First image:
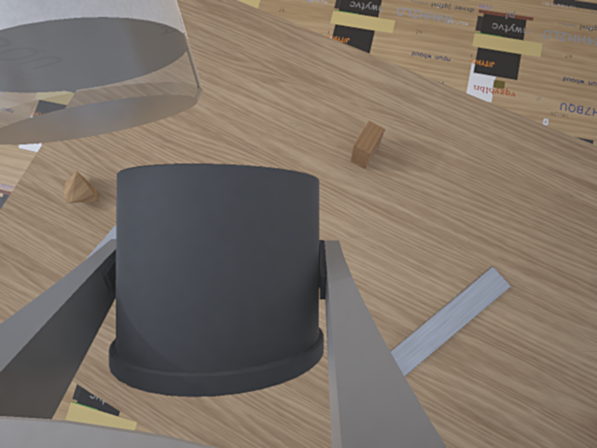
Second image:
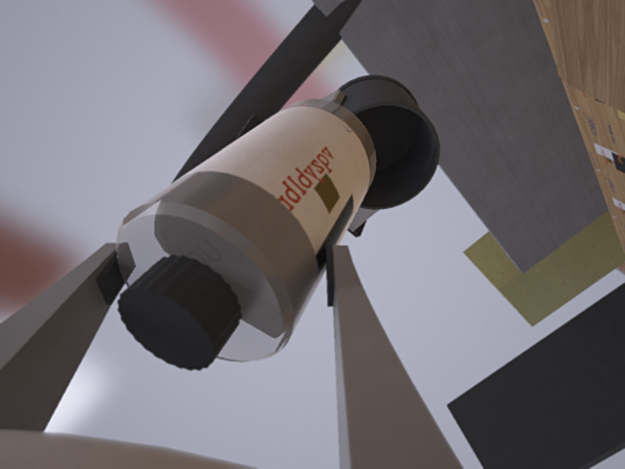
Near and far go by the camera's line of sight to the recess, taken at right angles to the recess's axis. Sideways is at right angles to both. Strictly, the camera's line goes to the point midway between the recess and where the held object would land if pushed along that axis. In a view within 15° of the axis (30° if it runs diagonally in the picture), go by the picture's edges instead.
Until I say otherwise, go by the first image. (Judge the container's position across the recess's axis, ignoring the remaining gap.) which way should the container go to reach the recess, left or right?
right
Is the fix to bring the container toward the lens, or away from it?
Away from the lens, 4.5 mm.
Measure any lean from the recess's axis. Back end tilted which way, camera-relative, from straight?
Toward the camera.
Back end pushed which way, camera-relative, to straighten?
Away from the camera.
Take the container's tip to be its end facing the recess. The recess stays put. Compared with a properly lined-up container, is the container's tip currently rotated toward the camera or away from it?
The tip is rotated 8° away from the camera.
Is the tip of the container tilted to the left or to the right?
The tip is tilted to the right.
